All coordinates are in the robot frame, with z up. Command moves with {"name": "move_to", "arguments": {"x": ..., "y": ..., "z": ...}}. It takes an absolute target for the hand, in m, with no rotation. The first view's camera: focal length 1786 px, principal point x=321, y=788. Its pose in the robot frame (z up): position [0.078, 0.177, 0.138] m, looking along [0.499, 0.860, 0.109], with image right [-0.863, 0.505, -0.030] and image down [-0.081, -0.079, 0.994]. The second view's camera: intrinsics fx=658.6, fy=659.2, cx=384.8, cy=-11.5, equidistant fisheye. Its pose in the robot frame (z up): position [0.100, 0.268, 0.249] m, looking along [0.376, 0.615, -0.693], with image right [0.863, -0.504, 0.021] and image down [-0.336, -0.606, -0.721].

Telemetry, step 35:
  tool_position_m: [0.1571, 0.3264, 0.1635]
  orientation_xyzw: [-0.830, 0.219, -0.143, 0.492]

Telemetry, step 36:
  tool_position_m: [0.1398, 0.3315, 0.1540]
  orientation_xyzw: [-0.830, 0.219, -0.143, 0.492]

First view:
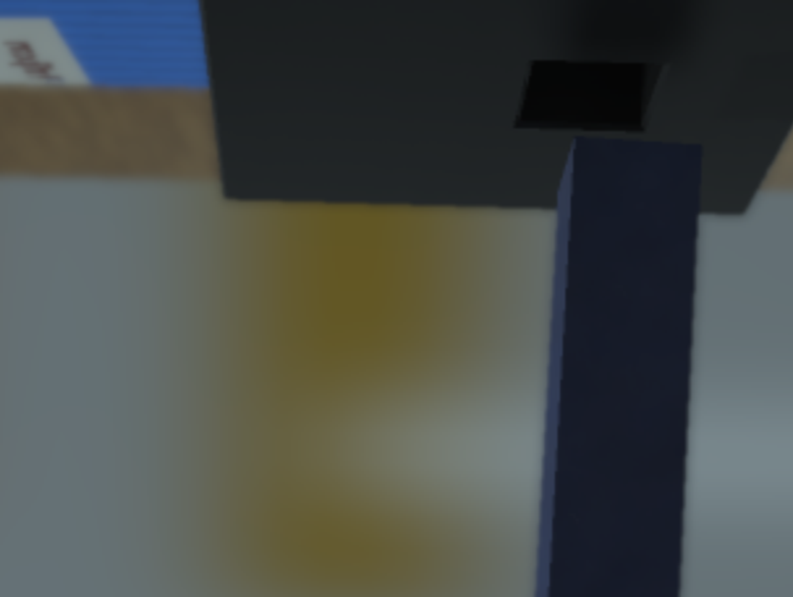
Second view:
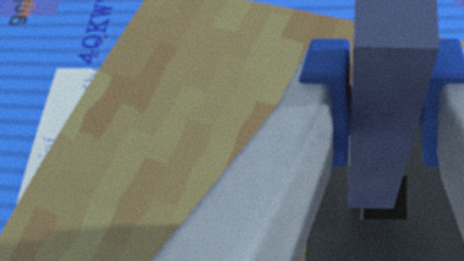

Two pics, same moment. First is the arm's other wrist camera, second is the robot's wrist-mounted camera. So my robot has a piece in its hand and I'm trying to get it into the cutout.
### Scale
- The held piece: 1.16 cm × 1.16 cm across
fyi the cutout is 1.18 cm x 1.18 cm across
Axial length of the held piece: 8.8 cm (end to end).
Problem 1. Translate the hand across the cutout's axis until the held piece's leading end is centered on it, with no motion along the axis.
{"name": "move_to", "arguments": {"x": 0.1426, "y": 0.3285, "z": 0.1537}}

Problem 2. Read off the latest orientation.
[-0.830, 0.219, -0.143, 0.492]
